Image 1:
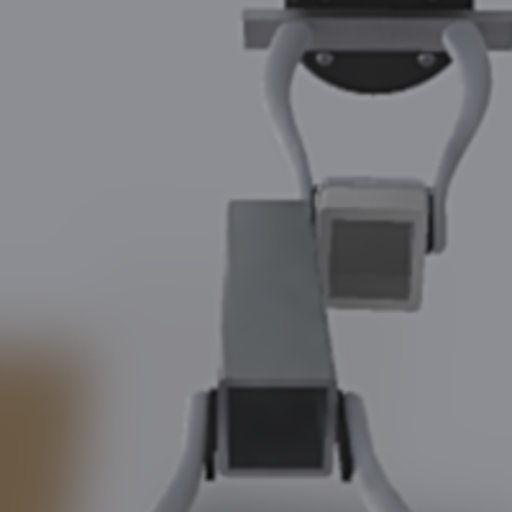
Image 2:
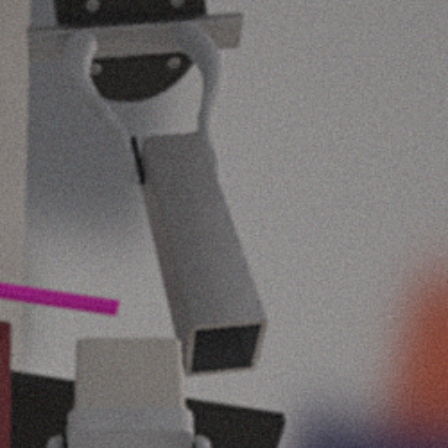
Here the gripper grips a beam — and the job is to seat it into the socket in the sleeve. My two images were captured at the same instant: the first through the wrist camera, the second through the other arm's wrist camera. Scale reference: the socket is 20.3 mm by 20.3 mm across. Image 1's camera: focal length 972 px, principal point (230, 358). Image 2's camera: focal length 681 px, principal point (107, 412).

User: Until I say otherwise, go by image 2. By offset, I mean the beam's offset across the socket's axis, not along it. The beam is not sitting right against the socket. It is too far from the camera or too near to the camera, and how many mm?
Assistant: Too near to the camera, by 2.3 mm.
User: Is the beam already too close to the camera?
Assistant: Yes
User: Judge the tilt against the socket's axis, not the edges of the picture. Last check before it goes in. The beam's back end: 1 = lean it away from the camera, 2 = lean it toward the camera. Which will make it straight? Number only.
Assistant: 2
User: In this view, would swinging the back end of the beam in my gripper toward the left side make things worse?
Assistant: Yes
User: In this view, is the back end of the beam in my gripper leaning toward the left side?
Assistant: Yes
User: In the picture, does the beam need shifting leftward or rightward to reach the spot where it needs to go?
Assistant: It needs shifting leftward.
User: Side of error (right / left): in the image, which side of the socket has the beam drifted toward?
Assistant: Right
